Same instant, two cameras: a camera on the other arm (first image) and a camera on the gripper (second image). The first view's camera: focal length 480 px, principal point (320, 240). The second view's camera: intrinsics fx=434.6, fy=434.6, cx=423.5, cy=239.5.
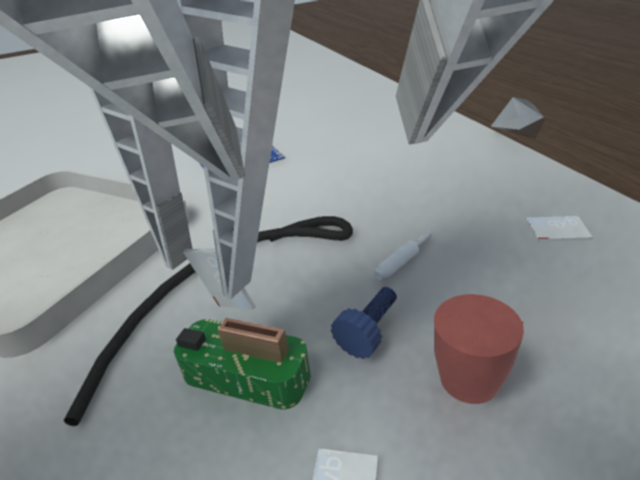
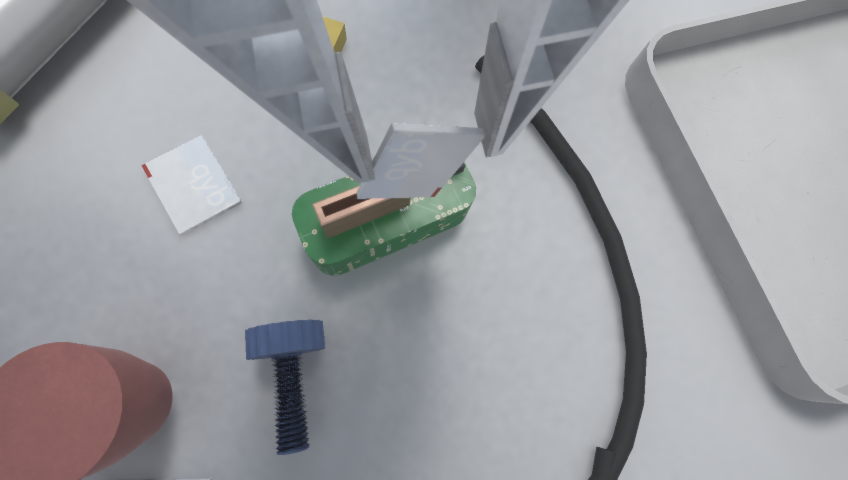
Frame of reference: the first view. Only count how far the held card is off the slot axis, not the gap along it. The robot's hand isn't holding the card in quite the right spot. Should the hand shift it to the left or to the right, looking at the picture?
It should shift it to the right.

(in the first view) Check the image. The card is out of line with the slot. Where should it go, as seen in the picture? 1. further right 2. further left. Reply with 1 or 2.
1

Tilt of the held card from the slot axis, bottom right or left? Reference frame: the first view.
Right

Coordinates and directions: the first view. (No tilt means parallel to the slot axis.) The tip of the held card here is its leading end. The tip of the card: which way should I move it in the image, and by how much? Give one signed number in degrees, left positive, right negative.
15.8°

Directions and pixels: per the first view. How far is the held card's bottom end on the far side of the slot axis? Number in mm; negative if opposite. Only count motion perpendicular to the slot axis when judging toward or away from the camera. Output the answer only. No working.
+9.9

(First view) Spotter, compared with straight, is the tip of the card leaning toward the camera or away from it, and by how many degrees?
Toward the camera, 12.1°

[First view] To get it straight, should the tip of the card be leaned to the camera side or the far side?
Lean it 12.1° to the far side.

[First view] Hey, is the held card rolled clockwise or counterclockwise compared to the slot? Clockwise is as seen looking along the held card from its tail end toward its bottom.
Clockwise
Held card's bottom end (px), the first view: (236, 306)
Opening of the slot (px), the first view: (250, 328)
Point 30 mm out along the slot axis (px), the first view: (238, 276)
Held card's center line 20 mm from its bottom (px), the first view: (214, 272)
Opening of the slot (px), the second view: (362, 196)
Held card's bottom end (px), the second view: (396, 195)
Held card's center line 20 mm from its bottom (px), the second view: (422, 157)
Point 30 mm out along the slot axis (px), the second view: (354, 149)
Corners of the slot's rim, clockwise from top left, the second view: (320, 206), (398, 176), (402, 186), (325, 217)
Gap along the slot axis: 5.9 mm
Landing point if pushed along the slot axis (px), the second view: (396, 202)
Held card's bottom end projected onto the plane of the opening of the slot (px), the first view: (239, 316)

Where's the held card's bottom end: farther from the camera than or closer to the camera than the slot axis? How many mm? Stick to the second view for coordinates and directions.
2.7 mm closer

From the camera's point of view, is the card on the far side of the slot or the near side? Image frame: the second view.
The near side
